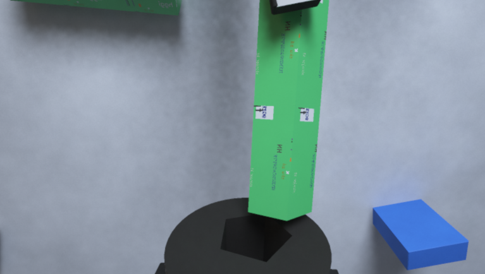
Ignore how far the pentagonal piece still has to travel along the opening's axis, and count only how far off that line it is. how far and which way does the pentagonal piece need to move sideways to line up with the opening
11 mm left
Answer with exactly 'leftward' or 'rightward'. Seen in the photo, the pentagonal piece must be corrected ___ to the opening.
leftward
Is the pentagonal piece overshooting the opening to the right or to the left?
right
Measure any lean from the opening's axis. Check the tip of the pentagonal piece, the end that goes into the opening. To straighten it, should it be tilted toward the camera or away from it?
Away from it
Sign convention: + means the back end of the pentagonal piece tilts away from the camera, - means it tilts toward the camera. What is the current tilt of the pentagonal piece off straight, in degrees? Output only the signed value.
+17
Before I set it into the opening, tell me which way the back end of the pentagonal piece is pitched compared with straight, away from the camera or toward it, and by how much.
Away from the camera by 17°
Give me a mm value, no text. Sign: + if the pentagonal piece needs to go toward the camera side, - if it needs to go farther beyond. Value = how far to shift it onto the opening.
15
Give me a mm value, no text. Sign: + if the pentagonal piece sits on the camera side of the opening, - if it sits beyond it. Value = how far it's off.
-15
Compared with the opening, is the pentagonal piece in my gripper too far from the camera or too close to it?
It's too far from the camera.
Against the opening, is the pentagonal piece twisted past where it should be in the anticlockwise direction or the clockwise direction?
clockwise
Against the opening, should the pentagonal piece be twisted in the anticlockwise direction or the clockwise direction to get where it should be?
anticlockwise
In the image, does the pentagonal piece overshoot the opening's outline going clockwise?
Yes.
